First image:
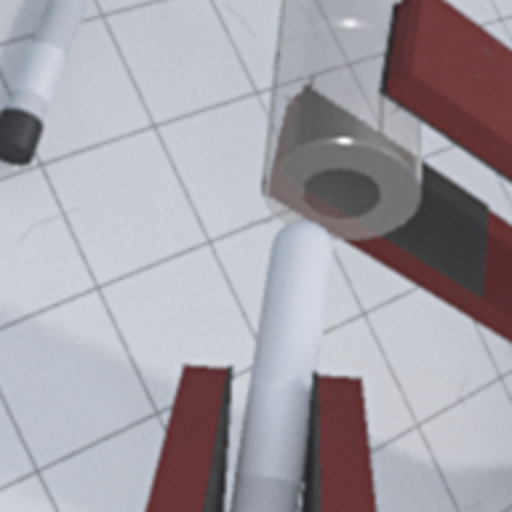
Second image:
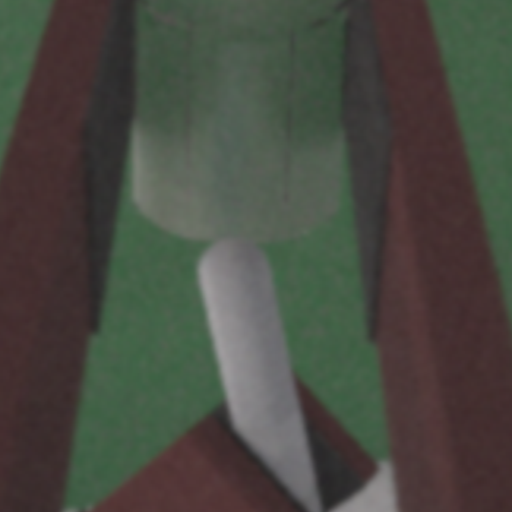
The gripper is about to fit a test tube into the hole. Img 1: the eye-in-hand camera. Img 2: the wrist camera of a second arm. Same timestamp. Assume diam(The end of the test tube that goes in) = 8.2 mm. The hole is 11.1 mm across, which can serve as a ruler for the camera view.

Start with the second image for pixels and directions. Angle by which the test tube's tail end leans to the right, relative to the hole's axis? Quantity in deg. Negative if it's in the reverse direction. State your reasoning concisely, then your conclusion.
Tip at (227, 241)
30 mm back along its center line: (274, 451)
If it were straight, that would be at (224, 447)
The difference has a component of 50.1 px to the right
At about 8.01 px/mm, that's 50.1 / 8.01 = 6.3 mm
Its tail end leans asin(6.3 / 30) = 12° that way, so its tip points to the left
Final answer: 12

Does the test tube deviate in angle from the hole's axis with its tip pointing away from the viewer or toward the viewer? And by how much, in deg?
Away, 3°

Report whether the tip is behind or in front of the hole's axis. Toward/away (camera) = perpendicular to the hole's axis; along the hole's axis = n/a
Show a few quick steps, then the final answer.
The second image: tip at (227, 241), hole at (236, 197)
The first image: tip at (306, 224), hole at (341, 194)
Let g be the gap along the axis, d the offset away from the second image's camera, and s the offset to the right in the second image
s ≈ -0.9 mm
In the second image it looks 5.2 mm out along the axis: 0.9 g - 0.44 d = 5.2
In the first image it looks -4.4 mm across the axis (right is positive): -0.81 d - 0.58 s = -4.4
Solving: g = 8.7 mm, d = 6.1 mm
Final answer: Behind
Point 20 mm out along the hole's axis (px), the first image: (335, 313)
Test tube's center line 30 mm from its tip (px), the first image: (273, 441)
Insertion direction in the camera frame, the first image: [0.05, -0.85, 0.52]
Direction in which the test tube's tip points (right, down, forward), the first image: [0.13, -0.93, 0.34]
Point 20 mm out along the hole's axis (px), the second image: (233, 350)
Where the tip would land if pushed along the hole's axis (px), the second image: (229, 174)
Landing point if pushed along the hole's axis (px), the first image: (310, 173)

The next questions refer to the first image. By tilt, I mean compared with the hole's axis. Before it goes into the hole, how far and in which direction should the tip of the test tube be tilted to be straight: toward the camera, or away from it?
12° away from the camera

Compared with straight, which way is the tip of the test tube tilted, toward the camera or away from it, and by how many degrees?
Toward the camera, 12°
